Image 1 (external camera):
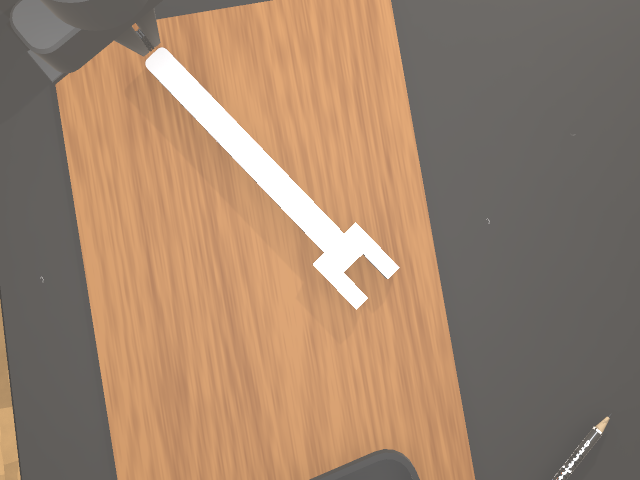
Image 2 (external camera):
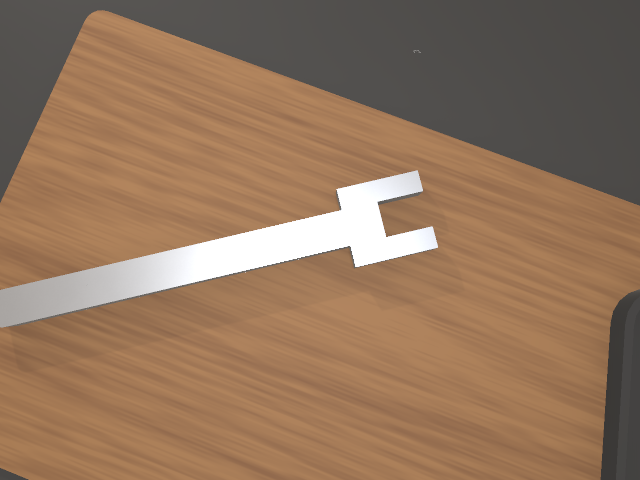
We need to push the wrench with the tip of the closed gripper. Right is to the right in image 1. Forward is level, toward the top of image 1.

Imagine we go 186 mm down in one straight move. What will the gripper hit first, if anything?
The wrench
